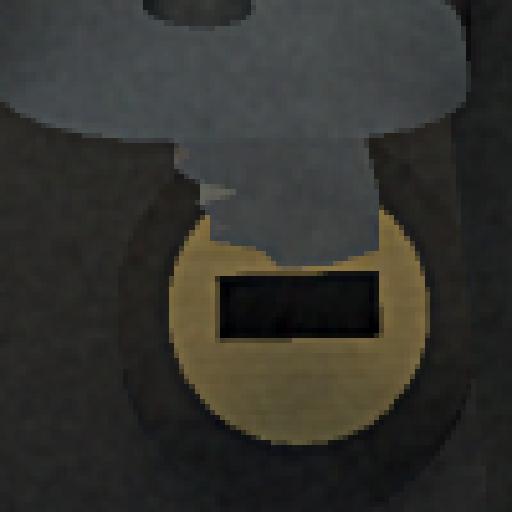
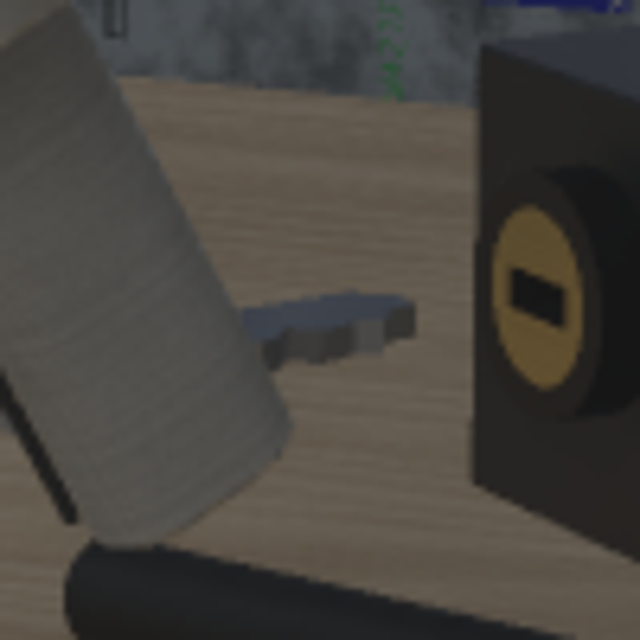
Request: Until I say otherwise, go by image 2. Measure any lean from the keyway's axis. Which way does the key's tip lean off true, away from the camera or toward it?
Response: Away
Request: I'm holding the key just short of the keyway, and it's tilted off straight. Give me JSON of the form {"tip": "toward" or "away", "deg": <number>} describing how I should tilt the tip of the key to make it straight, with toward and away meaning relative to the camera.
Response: {"tip": "toward", "deg": 6.4}
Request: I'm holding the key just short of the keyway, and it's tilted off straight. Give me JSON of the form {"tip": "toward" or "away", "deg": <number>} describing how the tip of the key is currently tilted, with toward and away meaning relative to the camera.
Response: {"tip": "away", "deg": 6.4}
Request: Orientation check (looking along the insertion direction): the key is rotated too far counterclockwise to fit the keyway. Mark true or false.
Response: False
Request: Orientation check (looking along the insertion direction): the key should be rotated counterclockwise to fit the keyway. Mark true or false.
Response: True
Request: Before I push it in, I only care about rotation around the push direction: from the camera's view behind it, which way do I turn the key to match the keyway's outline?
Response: Counterclockwise
